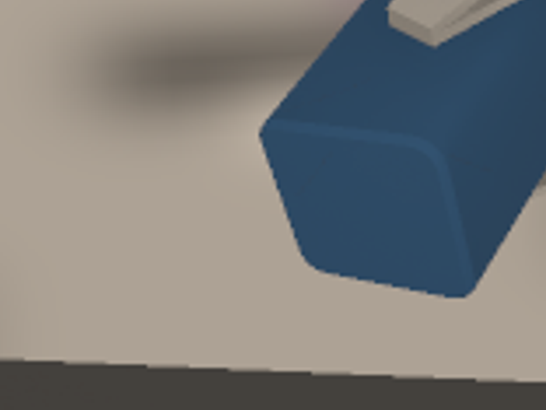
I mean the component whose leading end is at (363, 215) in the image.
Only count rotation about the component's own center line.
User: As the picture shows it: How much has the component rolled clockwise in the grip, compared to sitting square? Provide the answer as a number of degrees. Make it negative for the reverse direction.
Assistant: -4

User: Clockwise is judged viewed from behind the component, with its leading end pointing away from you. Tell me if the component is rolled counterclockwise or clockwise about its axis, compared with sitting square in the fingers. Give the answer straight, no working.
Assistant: Clockwise
